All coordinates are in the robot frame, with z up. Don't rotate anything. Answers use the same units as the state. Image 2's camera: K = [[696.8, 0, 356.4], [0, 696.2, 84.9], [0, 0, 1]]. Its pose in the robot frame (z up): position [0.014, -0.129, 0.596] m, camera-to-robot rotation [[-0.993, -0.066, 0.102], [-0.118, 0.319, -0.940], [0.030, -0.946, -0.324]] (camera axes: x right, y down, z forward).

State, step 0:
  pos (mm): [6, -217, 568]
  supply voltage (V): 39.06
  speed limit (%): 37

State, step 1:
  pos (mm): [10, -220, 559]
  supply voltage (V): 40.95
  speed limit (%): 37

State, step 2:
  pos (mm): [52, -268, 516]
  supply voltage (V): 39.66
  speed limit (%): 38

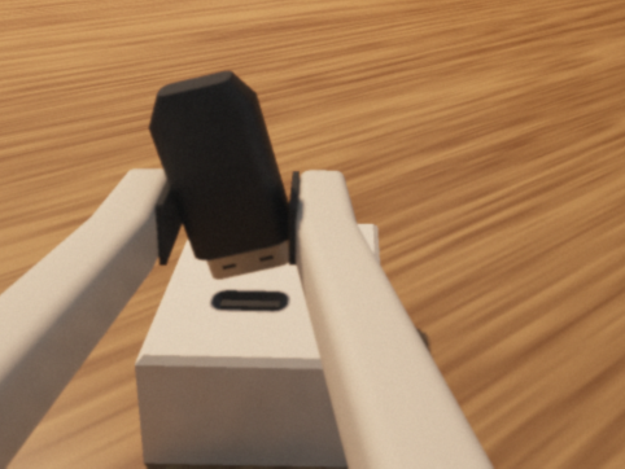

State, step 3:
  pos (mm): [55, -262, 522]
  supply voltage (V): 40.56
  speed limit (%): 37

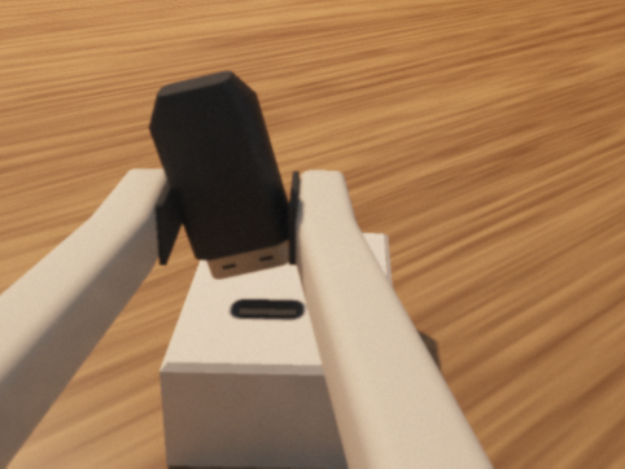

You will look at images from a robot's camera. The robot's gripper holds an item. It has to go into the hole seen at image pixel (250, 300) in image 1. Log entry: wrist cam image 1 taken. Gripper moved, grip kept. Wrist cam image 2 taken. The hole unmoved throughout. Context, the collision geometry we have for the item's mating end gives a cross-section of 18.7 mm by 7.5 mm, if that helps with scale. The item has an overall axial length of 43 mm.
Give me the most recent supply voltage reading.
40.56 V
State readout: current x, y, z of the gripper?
[55, -262, 522]
